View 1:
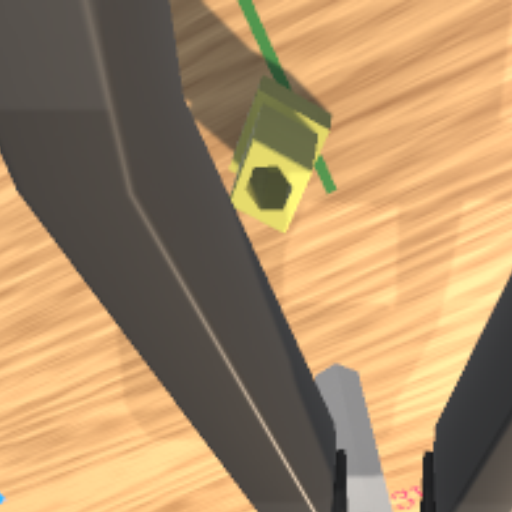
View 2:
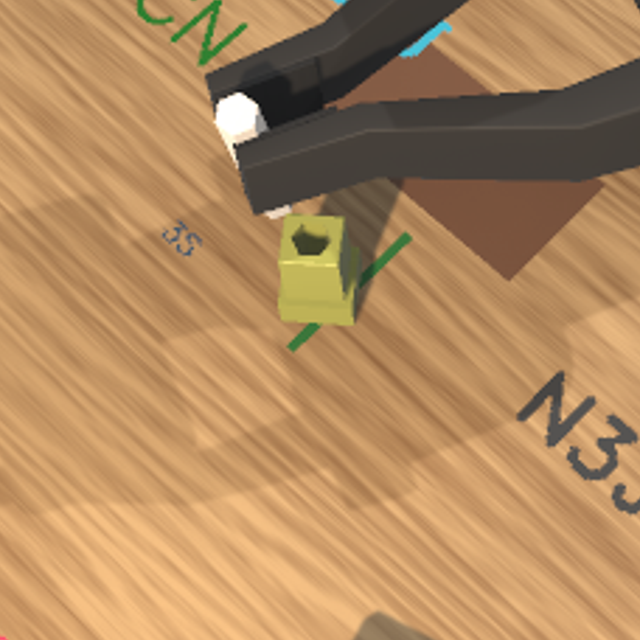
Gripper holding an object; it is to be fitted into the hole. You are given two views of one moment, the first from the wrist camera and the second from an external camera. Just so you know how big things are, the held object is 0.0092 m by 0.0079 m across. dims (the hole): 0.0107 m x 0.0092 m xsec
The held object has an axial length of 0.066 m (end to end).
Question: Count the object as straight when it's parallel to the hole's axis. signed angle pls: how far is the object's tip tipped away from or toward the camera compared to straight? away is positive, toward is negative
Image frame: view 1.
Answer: -2.8°

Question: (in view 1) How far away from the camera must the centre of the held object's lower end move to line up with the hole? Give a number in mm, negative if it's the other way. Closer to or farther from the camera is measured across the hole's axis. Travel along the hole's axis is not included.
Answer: -5

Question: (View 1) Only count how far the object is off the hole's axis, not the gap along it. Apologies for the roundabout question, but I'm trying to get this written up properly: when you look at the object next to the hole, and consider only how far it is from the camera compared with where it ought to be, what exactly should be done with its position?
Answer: Move it closer to the camera

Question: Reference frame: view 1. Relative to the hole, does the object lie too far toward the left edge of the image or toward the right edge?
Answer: It lies too far toward the right edge.

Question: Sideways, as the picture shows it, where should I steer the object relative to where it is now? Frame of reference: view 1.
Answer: Further left
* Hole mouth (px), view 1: (269,188)
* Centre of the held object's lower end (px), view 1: (336,384)
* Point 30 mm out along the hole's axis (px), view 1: (254,251)
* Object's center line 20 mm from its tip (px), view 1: (353,459)
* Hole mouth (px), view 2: (311,239)
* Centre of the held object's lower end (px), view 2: (276,199)
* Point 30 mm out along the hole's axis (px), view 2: (300,185)
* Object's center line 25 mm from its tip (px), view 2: (262,170)
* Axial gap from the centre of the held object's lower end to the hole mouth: 62 mm
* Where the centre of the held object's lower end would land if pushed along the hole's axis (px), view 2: (301,311)
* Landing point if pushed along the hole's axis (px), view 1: (349,232)

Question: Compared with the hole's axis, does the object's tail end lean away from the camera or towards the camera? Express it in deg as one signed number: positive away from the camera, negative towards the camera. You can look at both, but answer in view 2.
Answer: -11.3

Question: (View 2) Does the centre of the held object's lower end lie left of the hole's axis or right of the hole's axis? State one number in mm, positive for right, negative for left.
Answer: -6

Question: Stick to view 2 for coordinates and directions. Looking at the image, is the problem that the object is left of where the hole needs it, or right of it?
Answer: It's left of it.
